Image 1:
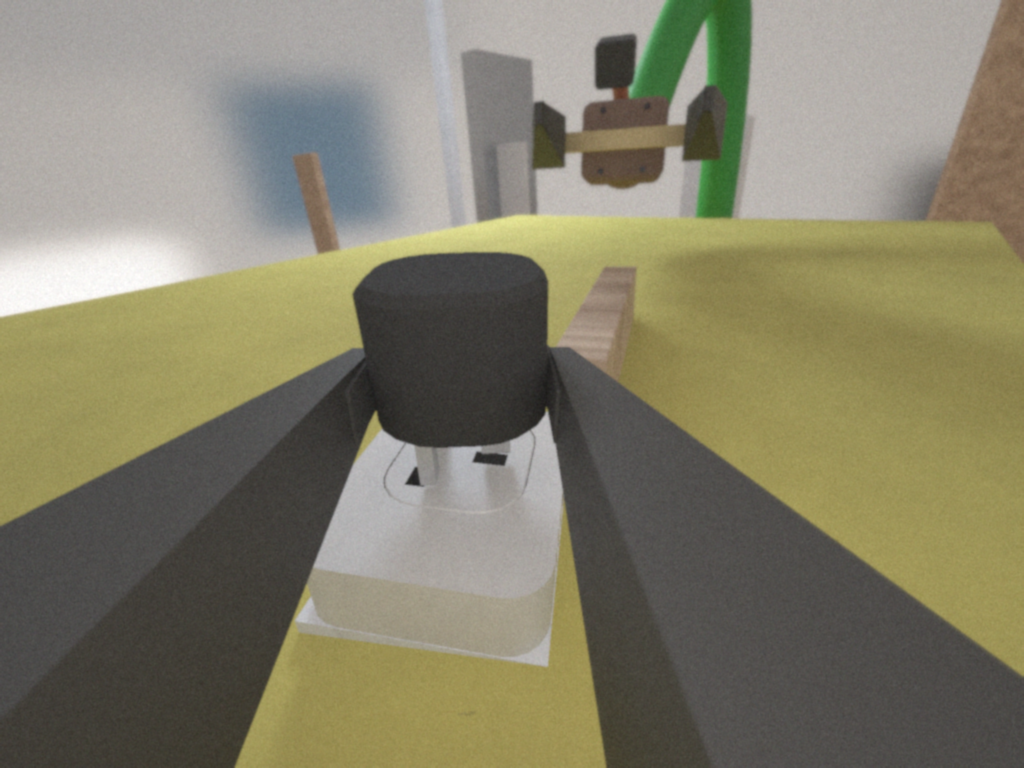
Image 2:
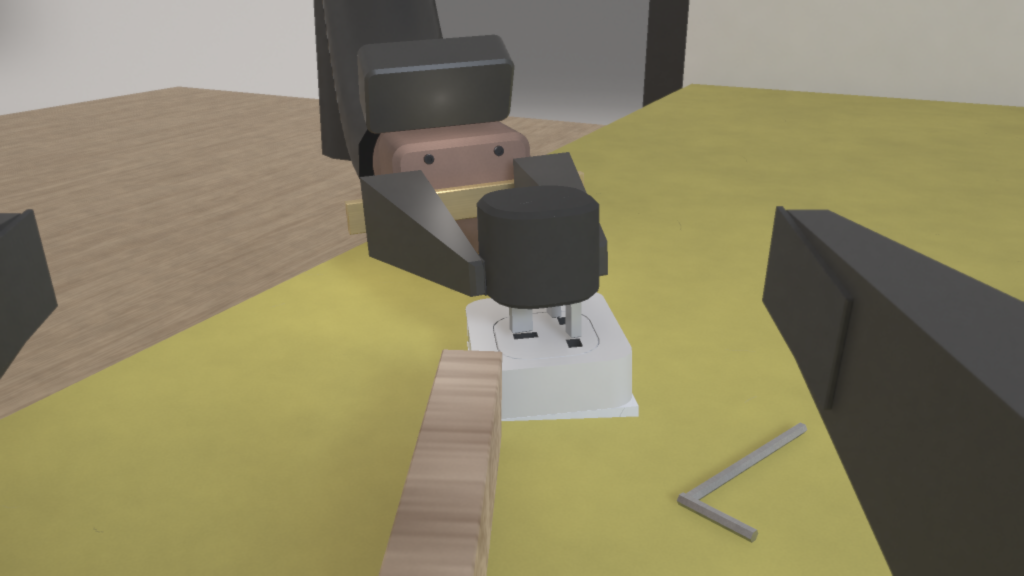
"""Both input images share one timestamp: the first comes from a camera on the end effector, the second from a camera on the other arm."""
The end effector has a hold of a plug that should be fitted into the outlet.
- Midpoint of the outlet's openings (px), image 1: x=464, y=455
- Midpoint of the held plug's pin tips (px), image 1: x=469, y=451
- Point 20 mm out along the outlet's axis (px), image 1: x=461, y=394
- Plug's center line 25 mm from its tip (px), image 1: x=462, y=372
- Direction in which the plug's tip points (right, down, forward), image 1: [0.03, 0.88, 0.48]
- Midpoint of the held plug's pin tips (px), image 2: x=540, y=328
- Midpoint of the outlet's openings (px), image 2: x=544, y=333
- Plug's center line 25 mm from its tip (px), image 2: x=538, y=266
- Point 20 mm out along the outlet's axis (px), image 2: x=542, y=284
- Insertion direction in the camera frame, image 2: [0.06, 0.93, 0.35]
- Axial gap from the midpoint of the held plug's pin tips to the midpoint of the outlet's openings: 2.3 mm
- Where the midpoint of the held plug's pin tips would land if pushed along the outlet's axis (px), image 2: x=540, y=333
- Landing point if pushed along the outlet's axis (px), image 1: x=470, y=457

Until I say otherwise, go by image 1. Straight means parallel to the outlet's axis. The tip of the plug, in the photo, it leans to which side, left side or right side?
right

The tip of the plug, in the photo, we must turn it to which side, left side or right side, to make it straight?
left

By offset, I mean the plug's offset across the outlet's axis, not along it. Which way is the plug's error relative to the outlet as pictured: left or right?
Right

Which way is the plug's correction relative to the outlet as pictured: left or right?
Left

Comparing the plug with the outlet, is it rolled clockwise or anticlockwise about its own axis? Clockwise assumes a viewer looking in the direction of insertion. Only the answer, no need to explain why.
Anticlockwise

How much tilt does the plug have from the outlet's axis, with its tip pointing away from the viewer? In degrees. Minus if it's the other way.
0.7

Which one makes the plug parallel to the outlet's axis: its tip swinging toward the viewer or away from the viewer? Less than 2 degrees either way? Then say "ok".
ok

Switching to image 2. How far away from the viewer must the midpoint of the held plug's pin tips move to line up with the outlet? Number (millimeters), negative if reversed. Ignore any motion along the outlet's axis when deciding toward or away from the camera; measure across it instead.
-0.3
